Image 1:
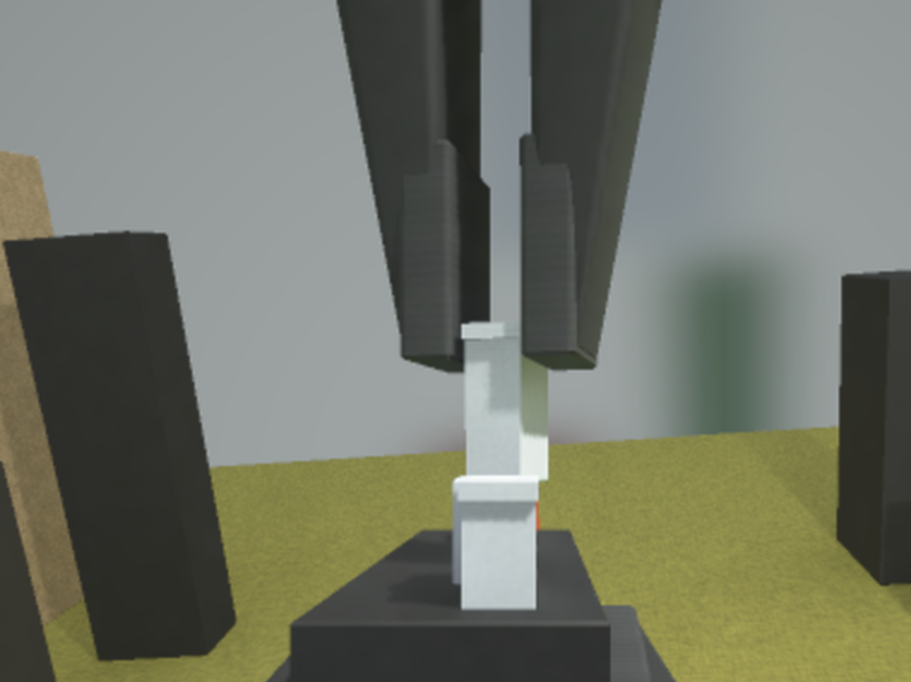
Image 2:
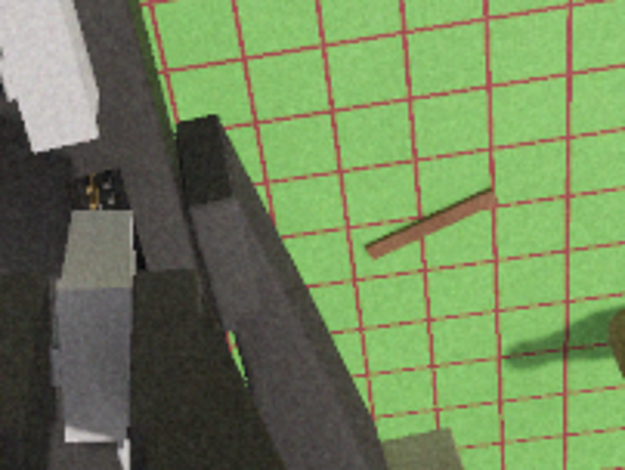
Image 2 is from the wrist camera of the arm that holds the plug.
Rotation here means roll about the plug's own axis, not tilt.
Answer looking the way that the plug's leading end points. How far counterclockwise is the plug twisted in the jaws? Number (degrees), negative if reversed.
0.0
